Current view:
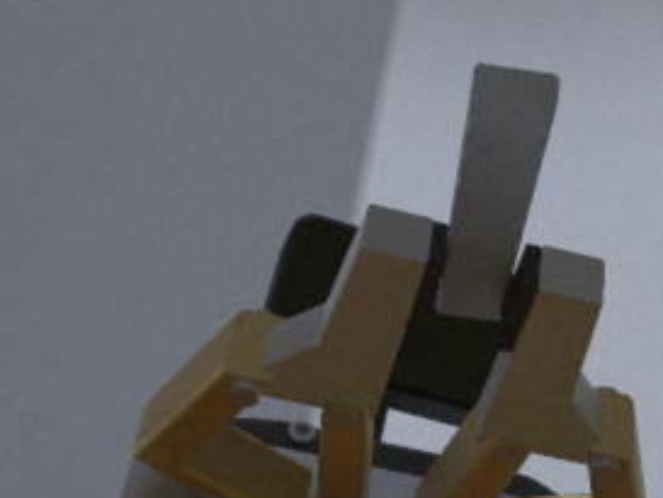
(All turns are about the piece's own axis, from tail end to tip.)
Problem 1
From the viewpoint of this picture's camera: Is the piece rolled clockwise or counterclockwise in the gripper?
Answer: counterclockwise
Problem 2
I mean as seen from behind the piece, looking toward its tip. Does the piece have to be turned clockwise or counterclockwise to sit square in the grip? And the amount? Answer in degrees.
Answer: counterclockwise, 3°
